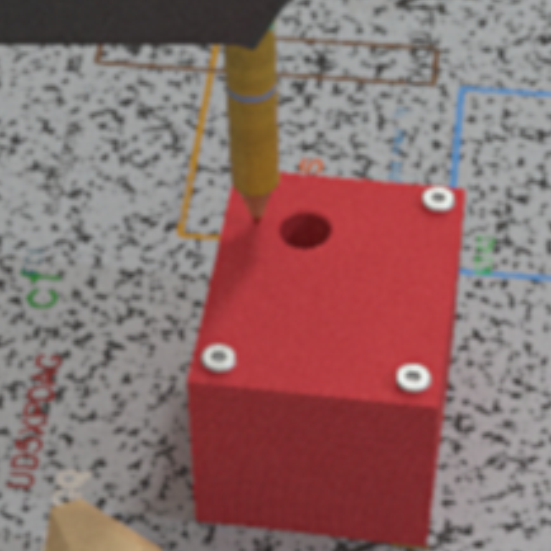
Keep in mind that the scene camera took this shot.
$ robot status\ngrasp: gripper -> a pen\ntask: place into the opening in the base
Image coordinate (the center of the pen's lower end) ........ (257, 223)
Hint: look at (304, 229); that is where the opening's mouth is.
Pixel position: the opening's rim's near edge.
(304, 247)
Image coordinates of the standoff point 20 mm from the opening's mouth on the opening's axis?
(304, 157)
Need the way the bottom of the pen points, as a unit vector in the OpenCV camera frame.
[0.02, 0.57, 0.82]
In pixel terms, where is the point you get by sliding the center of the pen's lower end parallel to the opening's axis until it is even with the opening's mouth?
(257, 224)
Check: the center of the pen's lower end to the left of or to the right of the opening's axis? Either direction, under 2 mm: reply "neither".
Left
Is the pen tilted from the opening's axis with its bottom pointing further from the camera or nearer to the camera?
Further
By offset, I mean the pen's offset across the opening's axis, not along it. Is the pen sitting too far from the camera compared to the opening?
Yes
